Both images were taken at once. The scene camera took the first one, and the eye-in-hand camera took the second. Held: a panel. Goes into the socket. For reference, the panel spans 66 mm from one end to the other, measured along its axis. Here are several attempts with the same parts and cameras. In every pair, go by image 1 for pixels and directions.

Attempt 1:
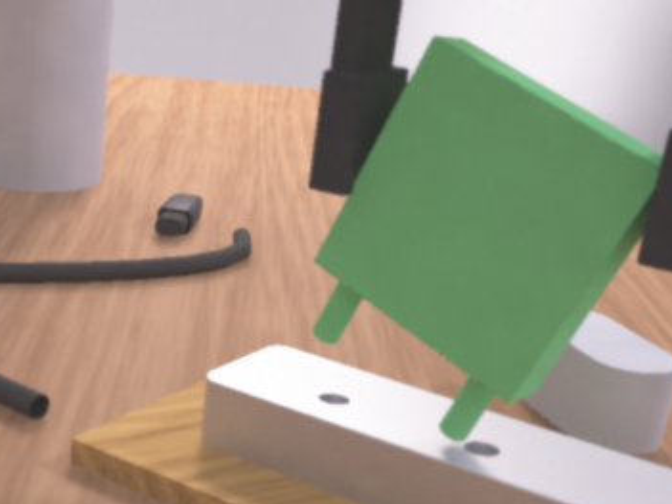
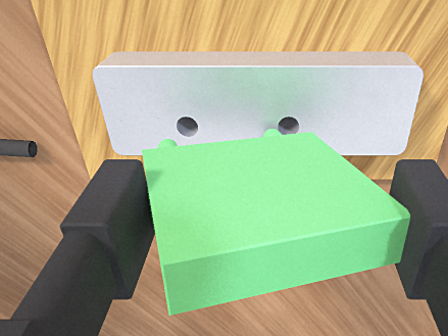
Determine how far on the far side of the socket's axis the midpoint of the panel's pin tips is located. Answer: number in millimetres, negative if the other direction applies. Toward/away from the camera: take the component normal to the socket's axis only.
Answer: 0.5
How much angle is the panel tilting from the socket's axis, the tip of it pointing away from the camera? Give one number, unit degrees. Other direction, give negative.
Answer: 4
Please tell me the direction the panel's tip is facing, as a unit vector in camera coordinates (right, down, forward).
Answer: [-0.36, 0.77, 0.53]

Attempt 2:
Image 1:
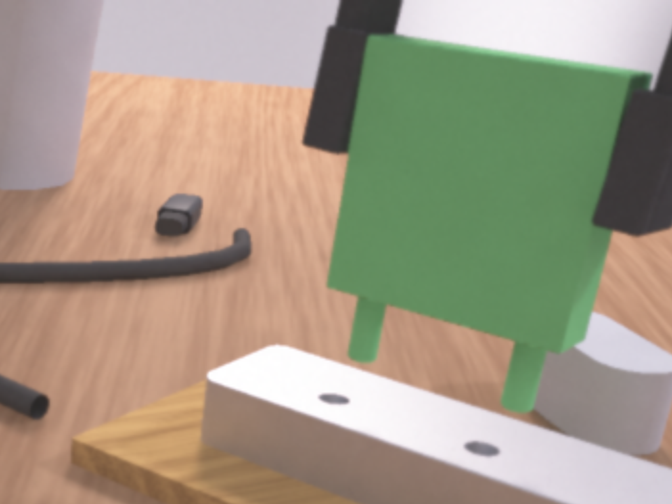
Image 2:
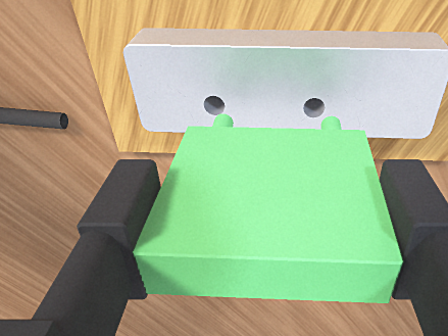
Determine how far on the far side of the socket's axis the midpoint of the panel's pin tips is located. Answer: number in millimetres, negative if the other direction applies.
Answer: -2.0
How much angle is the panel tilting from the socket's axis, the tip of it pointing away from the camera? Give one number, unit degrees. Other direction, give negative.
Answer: -2
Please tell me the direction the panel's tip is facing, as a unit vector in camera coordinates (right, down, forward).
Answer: [-0.09, 0.91, 0.40]

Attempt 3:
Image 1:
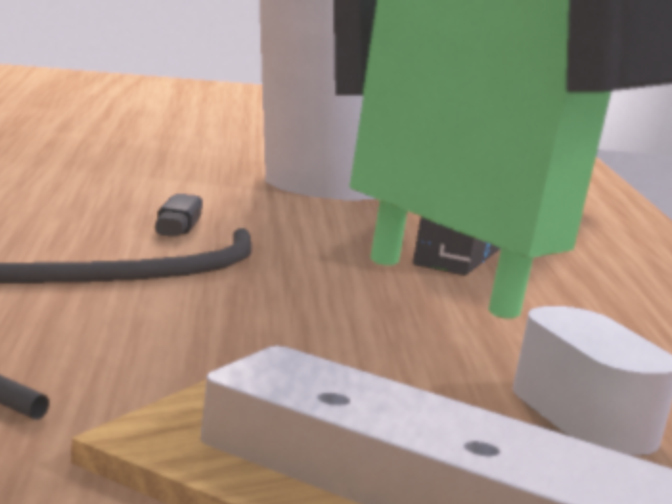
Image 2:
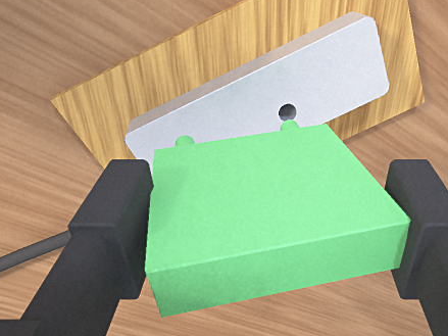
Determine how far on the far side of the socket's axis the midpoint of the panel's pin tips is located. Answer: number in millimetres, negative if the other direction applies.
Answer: 12.0
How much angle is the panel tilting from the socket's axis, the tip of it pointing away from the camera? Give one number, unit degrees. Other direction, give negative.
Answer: 2
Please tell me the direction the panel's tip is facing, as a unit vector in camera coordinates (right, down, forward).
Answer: [-0.06, 0.89, 0.46]

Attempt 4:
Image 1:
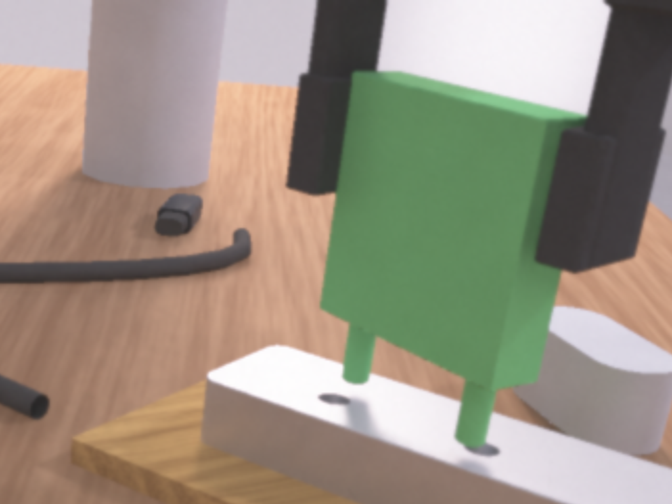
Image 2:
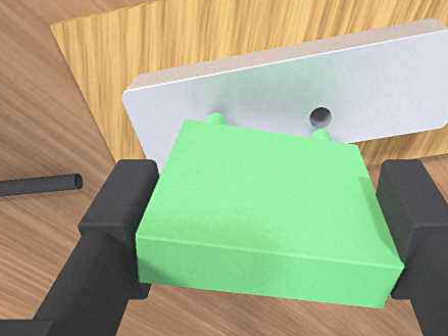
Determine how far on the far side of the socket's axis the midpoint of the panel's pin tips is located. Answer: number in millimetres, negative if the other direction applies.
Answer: 0.4
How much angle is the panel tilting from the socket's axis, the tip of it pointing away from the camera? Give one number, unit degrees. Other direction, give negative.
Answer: 0
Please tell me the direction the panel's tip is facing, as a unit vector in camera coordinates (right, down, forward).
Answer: [-0.06, 0.90, 0.43]

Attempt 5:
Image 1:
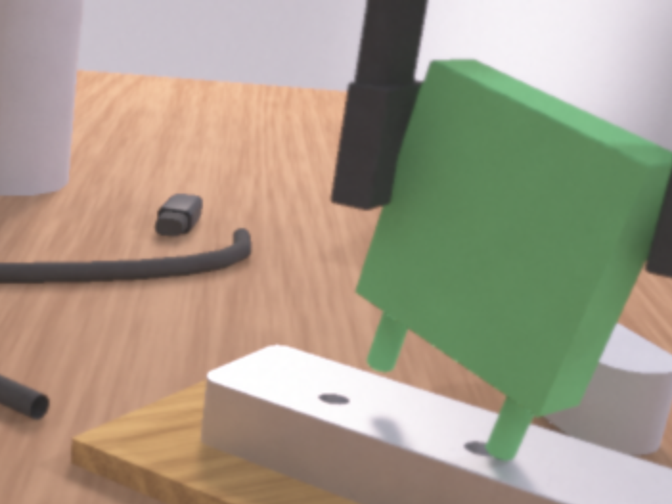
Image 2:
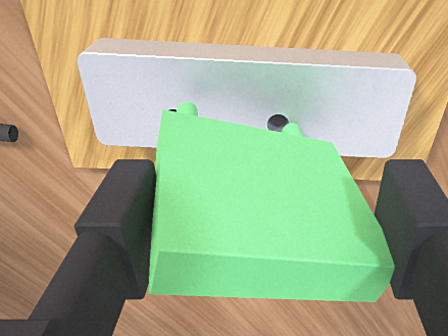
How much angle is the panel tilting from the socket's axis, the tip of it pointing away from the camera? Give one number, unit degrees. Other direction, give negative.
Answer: 7
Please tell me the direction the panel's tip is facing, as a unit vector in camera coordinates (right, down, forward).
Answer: [-0.17, 0.81, 0.56]
